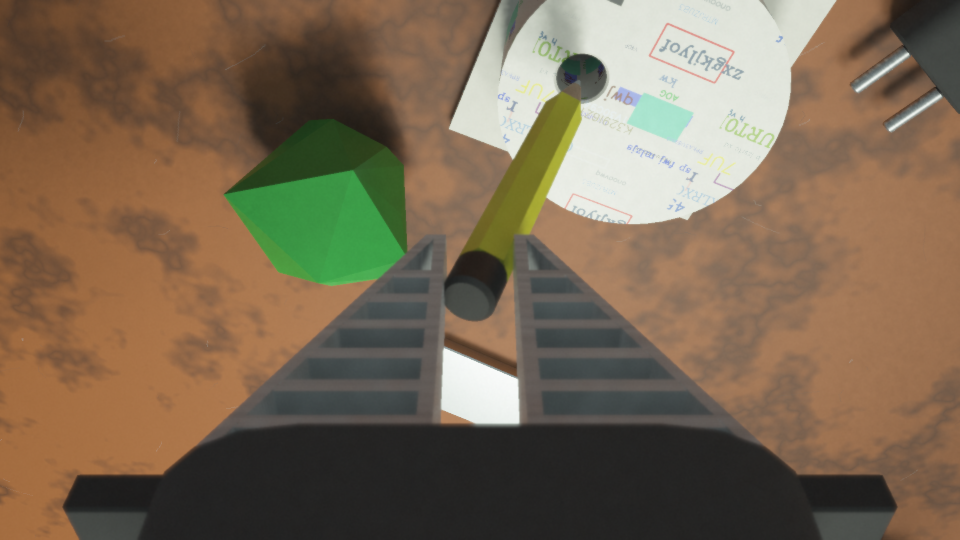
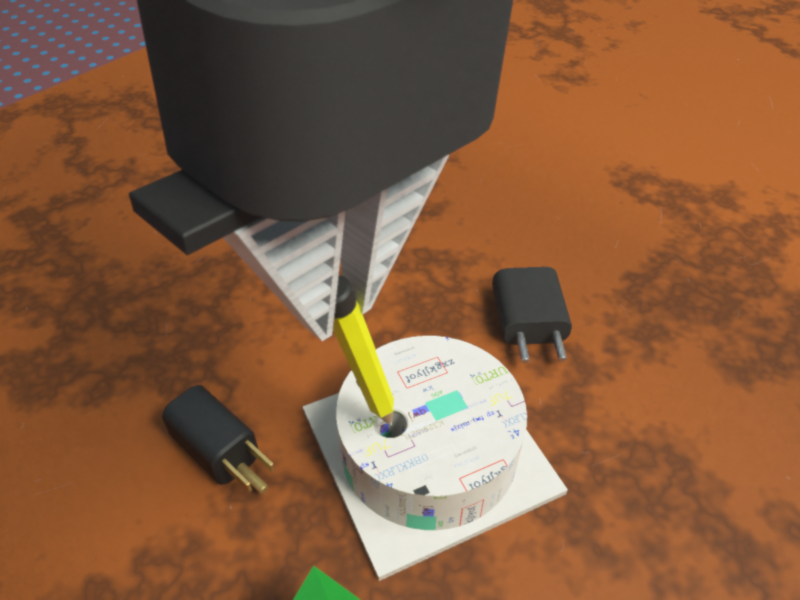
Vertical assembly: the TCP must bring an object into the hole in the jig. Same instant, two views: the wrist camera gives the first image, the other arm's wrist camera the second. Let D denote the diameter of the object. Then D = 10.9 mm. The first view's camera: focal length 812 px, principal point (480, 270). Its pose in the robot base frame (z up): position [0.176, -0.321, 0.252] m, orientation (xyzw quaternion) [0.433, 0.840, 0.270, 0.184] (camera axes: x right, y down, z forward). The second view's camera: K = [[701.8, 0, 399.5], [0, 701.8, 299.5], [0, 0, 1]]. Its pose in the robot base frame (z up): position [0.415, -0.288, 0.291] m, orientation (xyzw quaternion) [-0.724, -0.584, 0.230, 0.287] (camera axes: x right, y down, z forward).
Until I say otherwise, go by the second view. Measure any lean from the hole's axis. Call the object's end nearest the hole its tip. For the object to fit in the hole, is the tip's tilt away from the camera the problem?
Yes
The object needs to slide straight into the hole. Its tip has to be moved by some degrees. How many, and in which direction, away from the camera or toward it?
9 degrees, toward the camera.
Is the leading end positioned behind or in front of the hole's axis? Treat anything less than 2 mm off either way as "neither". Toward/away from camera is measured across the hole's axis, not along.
neither
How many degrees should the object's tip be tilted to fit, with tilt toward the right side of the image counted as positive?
-10°
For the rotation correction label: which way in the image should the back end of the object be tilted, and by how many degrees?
Right, 10°
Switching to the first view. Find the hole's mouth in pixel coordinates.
(581, 78)
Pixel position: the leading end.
(578, 81)
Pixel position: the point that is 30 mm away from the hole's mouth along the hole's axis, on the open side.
(584, 128)
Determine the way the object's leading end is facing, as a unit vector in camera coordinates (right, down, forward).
[0.30, -0.58, 0.76]
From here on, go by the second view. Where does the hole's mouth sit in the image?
(390, 422)
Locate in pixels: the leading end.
(390, 424)
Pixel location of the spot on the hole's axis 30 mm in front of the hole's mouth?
(389, 380)
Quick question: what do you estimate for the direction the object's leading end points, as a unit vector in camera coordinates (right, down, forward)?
[0.16, 0.55, 0.82]
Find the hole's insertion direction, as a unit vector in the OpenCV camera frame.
[0.00, 0.68, 0.73]
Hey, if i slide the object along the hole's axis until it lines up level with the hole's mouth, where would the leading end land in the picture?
(390, 425)
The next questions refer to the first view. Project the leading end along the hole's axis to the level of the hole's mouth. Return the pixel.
(578, 81)
